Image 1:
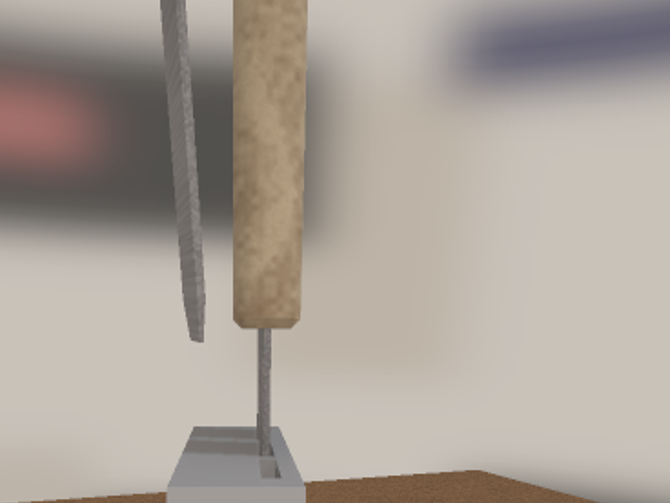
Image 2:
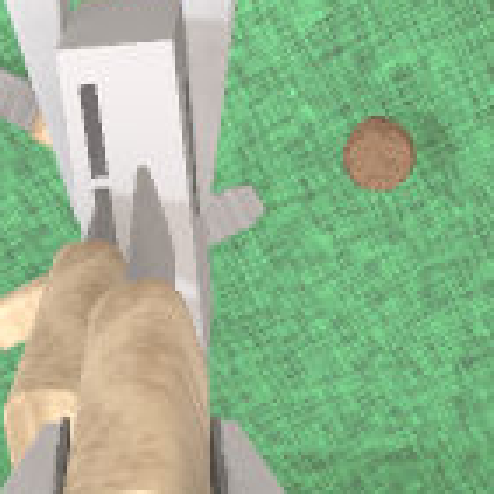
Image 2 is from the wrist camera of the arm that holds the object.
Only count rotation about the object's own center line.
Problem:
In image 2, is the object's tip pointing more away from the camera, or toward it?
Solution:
Away

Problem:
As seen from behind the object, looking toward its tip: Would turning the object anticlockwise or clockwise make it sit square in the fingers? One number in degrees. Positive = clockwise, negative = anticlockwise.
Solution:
+18

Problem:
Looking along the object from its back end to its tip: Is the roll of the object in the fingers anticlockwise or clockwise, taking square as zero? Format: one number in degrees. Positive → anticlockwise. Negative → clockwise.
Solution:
+18
